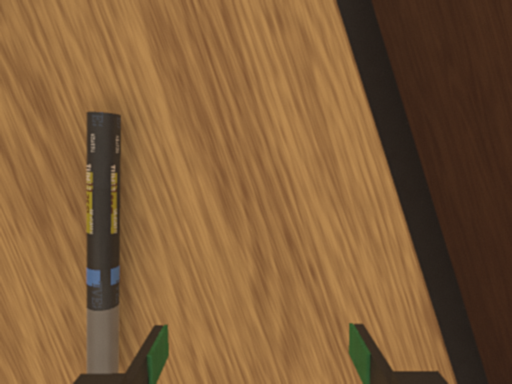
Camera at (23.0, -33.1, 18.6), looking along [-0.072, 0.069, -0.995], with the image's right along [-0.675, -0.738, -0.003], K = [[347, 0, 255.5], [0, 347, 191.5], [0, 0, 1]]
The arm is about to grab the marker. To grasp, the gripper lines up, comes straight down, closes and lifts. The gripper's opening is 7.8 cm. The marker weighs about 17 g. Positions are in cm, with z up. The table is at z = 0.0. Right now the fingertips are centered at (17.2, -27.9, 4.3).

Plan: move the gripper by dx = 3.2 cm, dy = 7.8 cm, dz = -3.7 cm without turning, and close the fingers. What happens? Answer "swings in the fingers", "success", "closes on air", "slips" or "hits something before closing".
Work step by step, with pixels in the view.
Open fingertips: (42, 354) and (184, 353)
Their height above the table: 0.5 cm
Way in: clear.
The fingers overlap it by 1.1 cm from their tips.
Width at the pads: 1.6 cm
Once gripped, the pads press on it head-on.
Weight: about 17 g
Center of mass: (103, 250), 5.9 cm horizontally from the middle of where it's gripped
The pads can hold that.
Answer: success
